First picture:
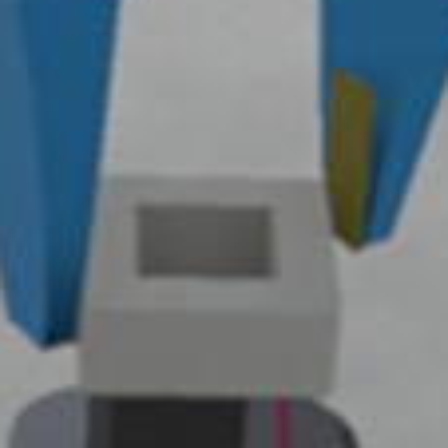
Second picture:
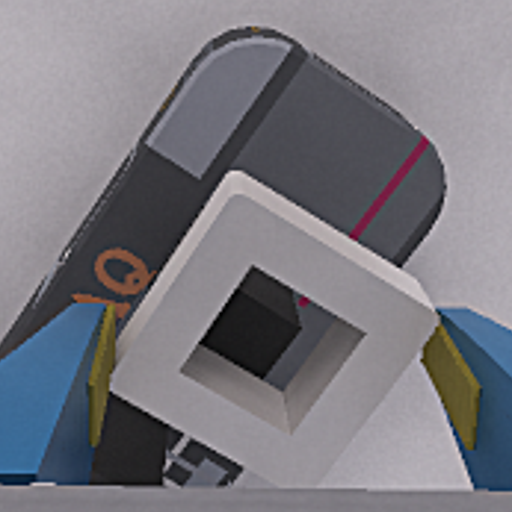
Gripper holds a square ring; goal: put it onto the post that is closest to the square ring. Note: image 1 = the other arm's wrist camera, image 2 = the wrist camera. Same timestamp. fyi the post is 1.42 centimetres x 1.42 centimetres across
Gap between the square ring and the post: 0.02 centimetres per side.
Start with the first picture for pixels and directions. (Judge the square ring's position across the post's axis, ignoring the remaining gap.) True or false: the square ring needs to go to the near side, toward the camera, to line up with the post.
True

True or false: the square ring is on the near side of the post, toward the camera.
False

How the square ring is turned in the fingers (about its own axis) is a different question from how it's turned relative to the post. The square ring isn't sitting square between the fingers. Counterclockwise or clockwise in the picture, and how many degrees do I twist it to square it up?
Counterclockwise, 32°

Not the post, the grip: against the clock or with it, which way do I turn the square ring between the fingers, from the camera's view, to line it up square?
against

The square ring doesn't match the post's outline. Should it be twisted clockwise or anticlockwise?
clockwise

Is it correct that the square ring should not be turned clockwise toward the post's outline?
No

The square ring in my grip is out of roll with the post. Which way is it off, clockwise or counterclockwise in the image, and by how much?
Counterclockwise, by 2°.

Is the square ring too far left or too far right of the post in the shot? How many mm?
Right, 2.2 mm

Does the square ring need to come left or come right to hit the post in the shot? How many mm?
Left, 2.2 mm
